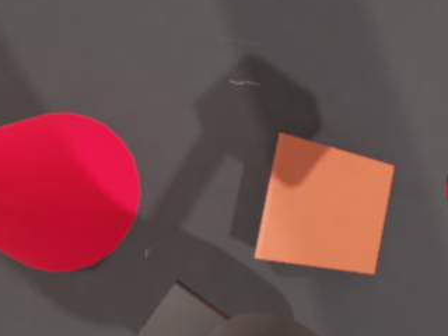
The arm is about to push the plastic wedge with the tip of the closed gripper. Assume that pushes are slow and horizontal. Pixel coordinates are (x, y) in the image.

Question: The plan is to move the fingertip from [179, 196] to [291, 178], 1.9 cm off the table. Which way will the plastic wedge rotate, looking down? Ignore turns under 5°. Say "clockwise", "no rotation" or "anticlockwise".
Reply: clockwise
